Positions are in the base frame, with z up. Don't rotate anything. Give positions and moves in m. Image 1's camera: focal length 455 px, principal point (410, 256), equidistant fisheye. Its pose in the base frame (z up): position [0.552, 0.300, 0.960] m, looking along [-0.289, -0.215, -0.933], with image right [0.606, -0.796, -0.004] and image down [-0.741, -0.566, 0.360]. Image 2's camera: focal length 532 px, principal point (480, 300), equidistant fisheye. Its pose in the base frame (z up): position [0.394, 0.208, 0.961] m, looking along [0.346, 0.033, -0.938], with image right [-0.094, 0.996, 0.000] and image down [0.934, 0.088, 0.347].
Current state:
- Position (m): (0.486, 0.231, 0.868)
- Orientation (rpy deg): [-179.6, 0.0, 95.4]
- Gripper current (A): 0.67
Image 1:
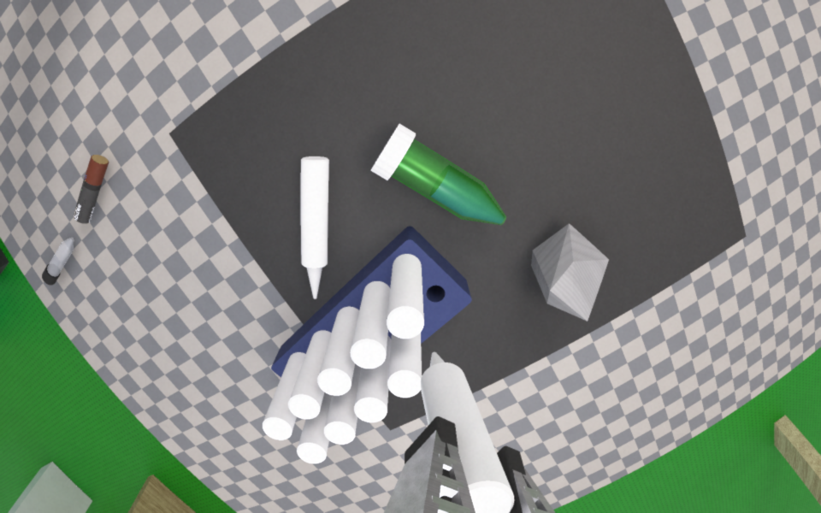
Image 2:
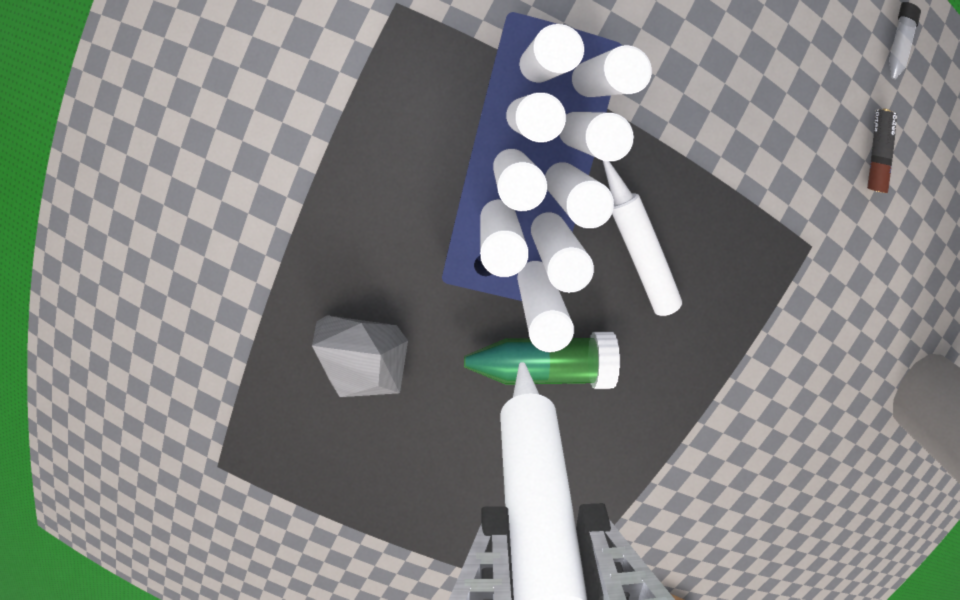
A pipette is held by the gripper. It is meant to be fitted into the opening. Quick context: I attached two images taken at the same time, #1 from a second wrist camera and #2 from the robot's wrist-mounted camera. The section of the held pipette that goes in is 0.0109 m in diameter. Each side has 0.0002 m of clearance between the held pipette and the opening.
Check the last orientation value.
[-179.6, 0.0, 95.4]
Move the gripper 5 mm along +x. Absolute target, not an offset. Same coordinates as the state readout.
(0.491, 0.231, 0.868)
